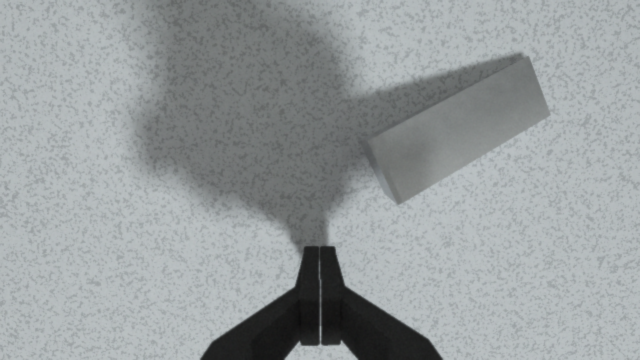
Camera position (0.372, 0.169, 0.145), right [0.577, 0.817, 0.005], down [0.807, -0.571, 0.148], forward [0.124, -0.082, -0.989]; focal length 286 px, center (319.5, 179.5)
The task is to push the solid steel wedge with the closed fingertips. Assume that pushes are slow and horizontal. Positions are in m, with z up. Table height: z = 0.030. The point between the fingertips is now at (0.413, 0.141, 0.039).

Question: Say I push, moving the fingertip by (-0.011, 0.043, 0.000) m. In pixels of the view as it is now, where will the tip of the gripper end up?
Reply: (397, 178)

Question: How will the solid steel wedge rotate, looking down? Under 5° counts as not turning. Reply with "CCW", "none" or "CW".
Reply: none
